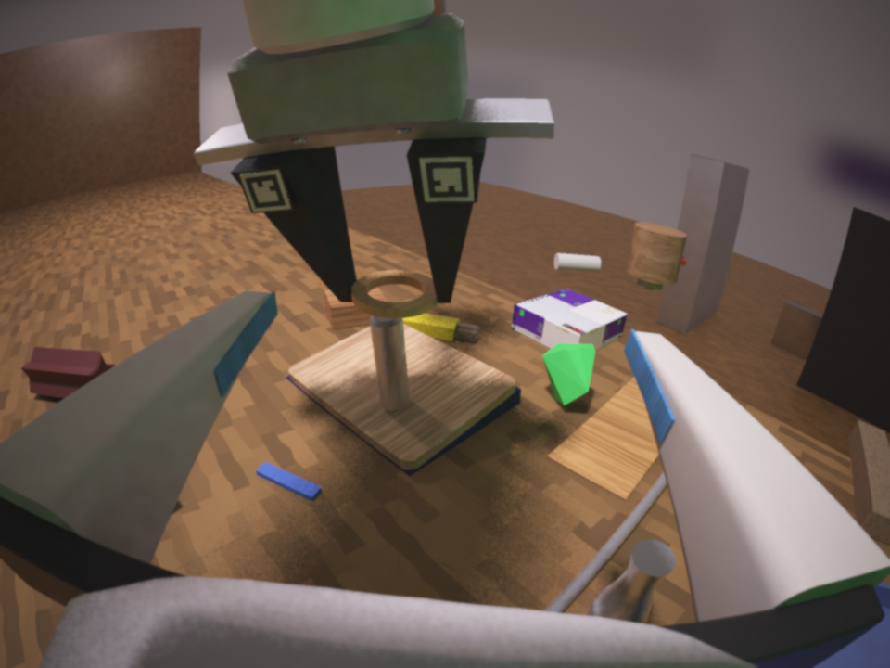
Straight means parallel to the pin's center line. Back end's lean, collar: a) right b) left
a
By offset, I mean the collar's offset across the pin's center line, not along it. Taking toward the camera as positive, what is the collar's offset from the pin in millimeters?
6.5 mm
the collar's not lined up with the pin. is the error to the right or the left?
to the right
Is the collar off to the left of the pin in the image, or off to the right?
It's off to the right.
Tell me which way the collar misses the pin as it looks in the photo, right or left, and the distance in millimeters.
Right, 5.2 millimeters
